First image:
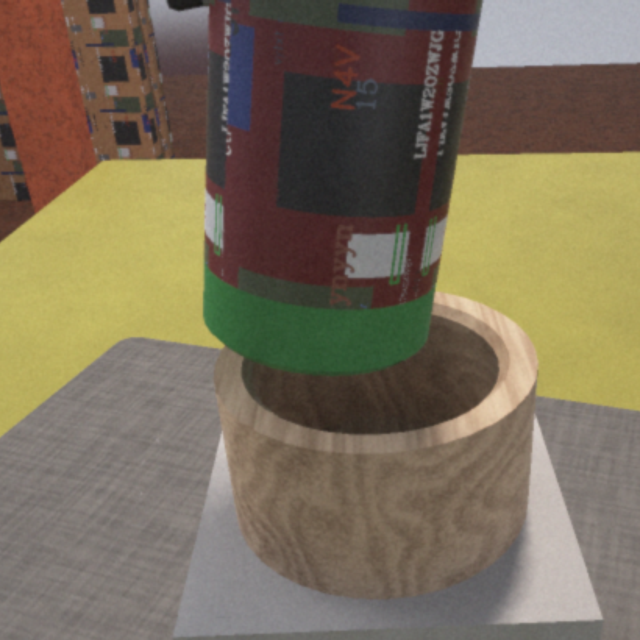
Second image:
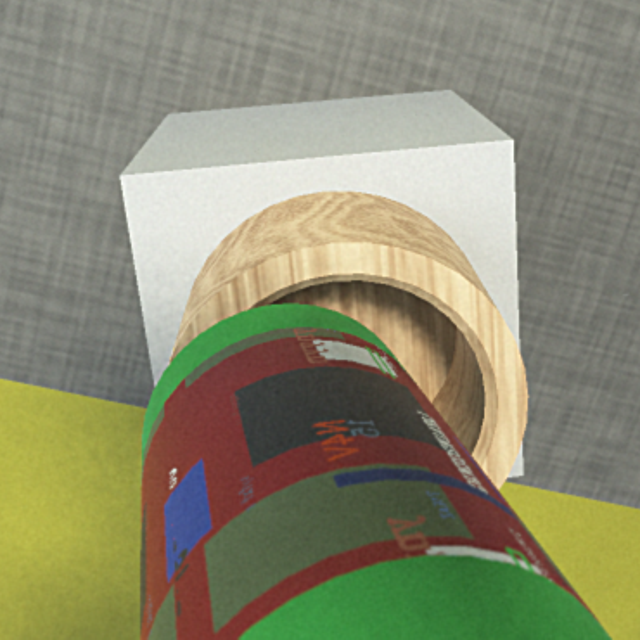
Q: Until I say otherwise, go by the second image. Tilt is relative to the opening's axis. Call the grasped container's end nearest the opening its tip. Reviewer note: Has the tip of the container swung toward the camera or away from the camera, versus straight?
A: The tip has swung 4° away from the camera.

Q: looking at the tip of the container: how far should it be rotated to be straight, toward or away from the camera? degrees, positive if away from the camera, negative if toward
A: -4°

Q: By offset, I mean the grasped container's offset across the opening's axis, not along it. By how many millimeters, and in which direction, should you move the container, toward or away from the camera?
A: 2.3 mm away from the camera

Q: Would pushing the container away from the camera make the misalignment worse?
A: No

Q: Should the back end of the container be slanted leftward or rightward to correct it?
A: It should be slanted leftward.

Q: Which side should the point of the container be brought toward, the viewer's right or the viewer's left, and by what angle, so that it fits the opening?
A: The viewer's right, 9°

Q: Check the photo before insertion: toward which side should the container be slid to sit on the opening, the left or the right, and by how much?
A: The right, 12.0 mm
